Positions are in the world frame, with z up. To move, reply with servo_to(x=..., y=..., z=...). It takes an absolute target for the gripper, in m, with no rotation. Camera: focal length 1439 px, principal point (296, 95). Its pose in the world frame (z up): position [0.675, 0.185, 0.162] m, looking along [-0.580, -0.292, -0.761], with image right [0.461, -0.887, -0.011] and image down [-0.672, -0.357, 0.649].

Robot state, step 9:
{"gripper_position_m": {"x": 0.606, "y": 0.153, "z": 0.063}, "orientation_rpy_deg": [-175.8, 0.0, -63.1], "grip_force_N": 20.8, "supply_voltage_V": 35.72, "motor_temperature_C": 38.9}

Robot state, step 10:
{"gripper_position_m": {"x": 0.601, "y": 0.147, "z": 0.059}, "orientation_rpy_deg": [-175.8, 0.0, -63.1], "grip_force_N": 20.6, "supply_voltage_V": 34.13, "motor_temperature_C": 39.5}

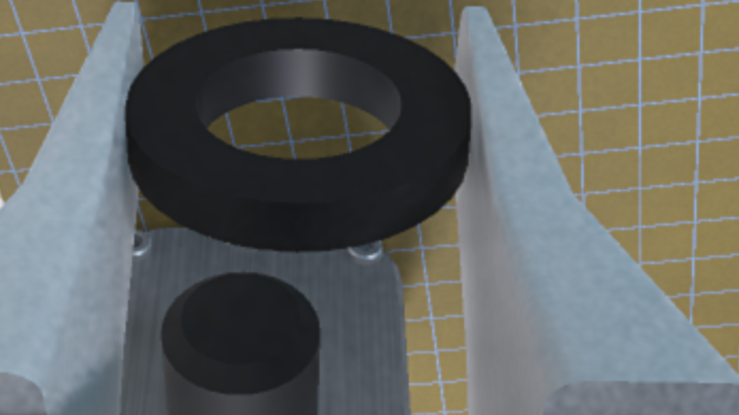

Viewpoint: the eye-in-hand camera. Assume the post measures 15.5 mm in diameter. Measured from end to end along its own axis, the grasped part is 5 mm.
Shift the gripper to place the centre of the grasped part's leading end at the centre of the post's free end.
servo_to(x=0.578, y=0.141, z=0.058)

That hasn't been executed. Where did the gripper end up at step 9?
{"x": 0.606, "y": 0.153, "z": 0.063}

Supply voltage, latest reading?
34.13 V

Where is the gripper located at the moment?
{"x": 0.601, "y": 0.147, "z": 0.059}
